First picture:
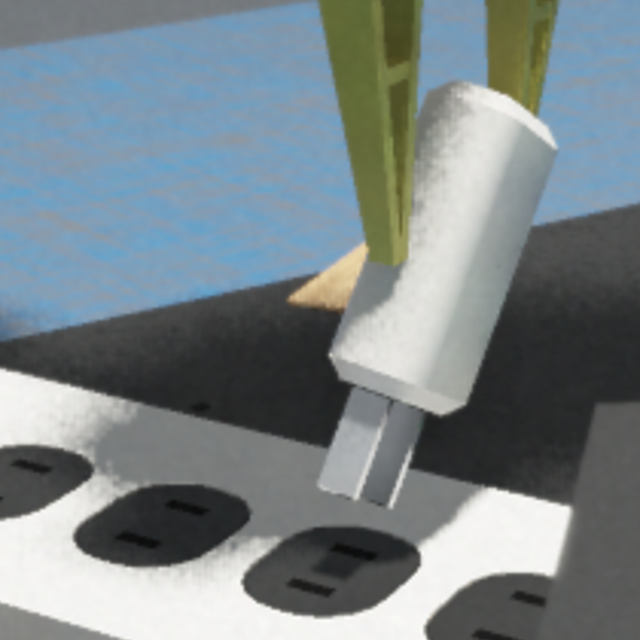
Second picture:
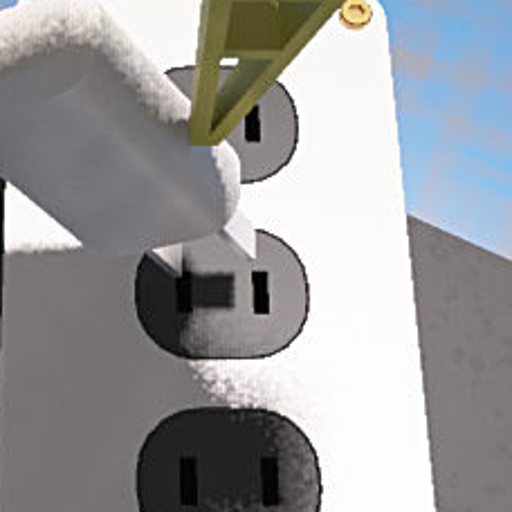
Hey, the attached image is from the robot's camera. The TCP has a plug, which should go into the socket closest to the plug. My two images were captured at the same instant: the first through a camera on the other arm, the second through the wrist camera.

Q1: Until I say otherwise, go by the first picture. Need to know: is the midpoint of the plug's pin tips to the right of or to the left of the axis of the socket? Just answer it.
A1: Right

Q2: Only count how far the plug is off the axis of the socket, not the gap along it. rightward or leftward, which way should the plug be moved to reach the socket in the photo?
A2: leftward

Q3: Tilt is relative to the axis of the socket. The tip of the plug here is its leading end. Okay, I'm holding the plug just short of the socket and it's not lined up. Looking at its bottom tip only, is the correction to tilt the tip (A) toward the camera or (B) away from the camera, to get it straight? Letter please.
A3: B

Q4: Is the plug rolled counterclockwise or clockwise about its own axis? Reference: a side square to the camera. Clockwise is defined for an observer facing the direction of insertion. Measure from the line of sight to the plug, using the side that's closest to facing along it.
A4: Clockwise

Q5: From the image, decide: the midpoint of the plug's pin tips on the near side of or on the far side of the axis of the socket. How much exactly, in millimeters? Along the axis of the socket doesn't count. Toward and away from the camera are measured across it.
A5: Far side, 0.3 mm

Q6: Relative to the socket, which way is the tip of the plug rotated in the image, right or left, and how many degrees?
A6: Left, 20.6 degrees

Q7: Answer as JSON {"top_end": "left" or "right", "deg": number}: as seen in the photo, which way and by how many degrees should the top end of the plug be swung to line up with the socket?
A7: {"top_end": "left", "deg": 20.6}

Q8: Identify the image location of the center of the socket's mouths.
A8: [332, 569]

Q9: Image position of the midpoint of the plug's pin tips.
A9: [354, 498]

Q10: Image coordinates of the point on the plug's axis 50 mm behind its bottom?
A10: [470, 185]

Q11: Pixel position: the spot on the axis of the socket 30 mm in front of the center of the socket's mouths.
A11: [331, 386]

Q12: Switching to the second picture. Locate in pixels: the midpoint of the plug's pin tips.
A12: [214, 252]

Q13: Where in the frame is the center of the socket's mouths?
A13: [222, 292]

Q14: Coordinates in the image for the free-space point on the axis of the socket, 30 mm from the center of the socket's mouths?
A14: [237, 224]

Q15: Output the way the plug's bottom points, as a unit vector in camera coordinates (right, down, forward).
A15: [0.49, 0.49, 0.72]

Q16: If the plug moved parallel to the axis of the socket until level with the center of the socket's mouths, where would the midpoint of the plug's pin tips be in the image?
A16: [209, 276]

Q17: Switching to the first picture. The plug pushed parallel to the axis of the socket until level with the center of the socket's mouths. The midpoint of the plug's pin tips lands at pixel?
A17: [354, 568]
